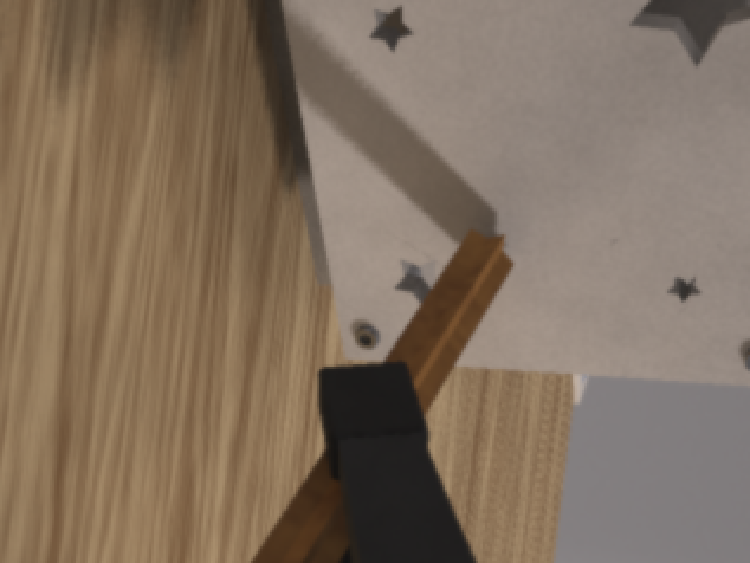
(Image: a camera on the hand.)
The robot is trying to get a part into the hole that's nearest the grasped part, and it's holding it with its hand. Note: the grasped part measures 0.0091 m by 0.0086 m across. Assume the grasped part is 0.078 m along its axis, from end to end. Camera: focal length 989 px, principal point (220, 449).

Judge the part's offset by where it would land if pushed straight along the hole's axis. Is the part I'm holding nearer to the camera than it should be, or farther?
It's nearer than it should be.

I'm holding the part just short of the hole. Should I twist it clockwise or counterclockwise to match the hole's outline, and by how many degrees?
Counterclockwise, 7 degrees.

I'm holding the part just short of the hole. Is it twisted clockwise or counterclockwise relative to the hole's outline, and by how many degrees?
Clockwise, 7 degrees.

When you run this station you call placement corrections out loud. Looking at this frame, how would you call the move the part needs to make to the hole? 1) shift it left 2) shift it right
1

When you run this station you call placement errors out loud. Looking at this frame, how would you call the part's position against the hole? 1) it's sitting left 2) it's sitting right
2

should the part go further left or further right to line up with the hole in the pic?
further left

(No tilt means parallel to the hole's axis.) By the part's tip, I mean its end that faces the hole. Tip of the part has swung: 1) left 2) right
2

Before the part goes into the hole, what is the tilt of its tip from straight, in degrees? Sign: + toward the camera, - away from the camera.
+6°

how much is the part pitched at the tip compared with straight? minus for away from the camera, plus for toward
+6°
